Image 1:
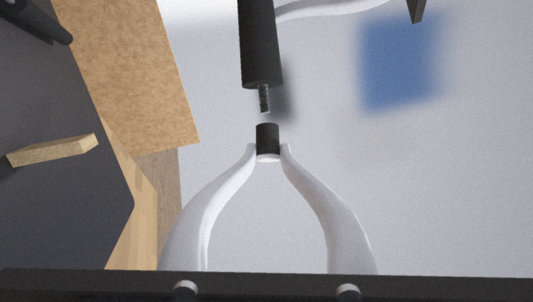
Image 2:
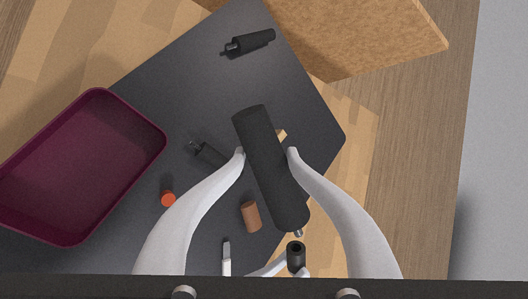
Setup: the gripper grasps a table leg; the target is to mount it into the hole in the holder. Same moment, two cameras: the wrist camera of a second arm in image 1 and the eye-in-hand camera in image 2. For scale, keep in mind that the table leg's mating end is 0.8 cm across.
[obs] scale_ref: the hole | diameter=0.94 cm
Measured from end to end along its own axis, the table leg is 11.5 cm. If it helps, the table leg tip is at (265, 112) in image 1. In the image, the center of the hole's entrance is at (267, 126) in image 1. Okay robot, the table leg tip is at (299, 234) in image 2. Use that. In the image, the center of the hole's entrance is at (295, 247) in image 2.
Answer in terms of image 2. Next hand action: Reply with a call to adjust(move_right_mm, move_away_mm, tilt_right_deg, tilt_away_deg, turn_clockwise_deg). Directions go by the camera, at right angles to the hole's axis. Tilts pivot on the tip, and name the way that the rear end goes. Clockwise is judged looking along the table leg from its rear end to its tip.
adjust(-2.8, -3.3, 16, 6, 0)
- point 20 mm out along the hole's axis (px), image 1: (266, 100)
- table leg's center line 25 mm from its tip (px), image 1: (262, 79)
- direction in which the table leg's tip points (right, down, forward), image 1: [0.09, 0.99, 0.08]
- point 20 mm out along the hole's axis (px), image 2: (295, 229)
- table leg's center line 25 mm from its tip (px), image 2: (290, 212)
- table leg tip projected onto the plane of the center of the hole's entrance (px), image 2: (299, 244)
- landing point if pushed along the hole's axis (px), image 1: (265, 127)
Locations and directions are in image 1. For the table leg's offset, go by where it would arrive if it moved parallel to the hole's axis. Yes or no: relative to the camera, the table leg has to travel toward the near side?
Yes
